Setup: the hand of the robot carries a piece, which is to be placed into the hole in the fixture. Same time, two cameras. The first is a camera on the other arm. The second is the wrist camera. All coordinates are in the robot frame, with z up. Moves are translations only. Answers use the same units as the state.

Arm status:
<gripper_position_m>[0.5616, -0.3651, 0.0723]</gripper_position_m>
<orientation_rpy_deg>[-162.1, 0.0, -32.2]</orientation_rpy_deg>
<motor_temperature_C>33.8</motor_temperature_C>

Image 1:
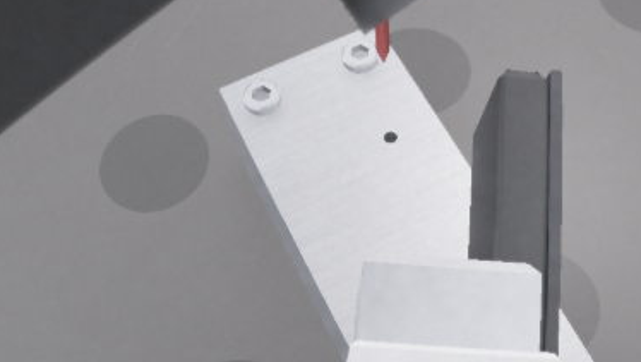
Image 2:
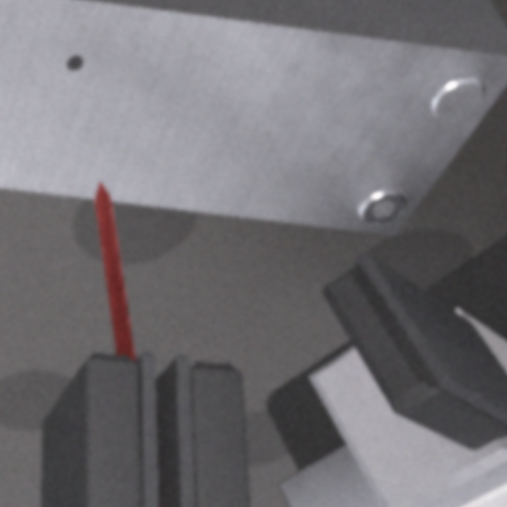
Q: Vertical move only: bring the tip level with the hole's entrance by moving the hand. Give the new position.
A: [0.5616, -0.3651, 0.0510]

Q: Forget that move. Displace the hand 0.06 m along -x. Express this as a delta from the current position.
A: [-0.0600, 0.0000, 0.0000]
